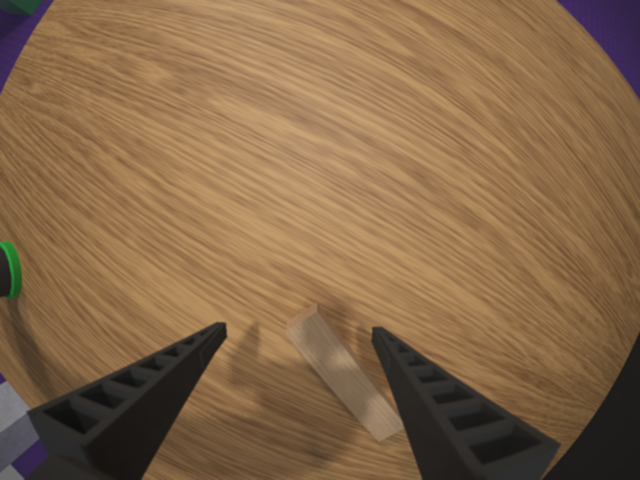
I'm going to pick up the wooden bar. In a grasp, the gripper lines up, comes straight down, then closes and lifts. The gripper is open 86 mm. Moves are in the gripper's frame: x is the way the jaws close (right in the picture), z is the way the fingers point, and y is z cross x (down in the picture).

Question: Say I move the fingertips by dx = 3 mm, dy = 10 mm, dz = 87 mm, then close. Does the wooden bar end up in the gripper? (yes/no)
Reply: no
